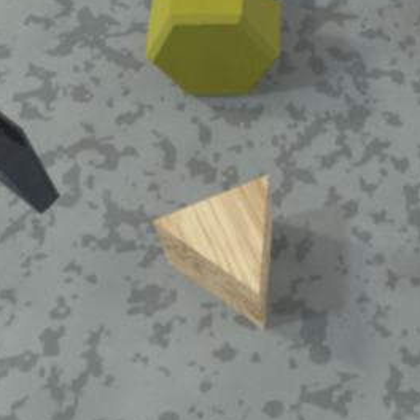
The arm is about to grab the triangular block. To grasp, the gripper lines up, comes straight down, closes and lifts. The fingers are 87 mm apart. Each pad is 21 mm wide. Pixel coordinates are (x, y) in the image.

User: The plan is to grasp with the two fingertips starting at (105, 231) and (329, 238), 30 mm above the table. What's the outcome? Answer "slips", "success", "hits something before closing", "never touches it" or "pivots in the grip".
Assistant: success
